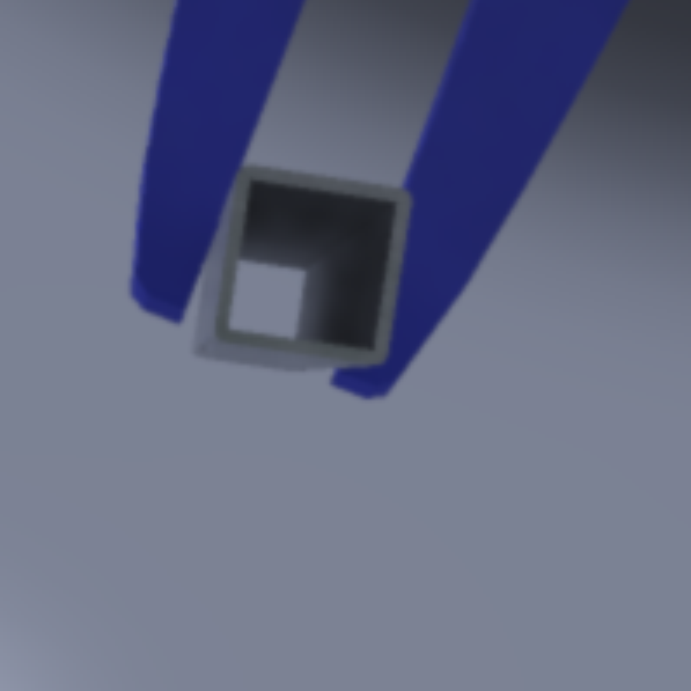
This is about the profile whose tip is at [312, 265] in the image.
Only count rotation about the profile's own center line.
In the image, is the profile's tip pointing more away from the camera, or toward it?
Toward
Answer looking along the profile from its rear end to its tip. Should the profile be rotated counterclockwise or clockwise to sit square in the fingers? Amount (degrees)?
Counterclockwise, 13 degrees
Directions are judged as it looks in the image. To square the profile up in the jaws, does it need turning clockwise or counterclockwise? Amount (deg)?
Clockwise, 13 degrees
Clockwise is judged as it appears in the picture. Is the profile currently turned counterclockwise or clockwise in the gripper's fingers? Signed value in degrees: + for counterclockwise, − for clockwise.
13
